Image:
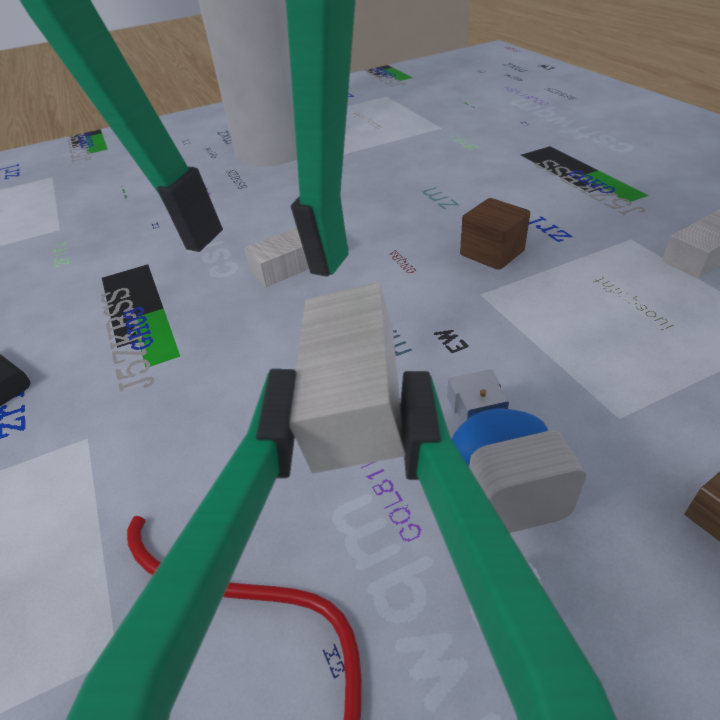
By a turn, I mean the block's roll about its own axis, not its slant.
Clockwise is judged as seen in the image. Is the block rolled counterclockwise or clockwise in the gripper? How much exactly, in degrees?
16° counterclockwise
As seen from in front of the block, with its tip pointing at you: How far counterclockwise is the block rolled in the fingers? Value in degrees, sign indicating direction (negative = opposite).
-16
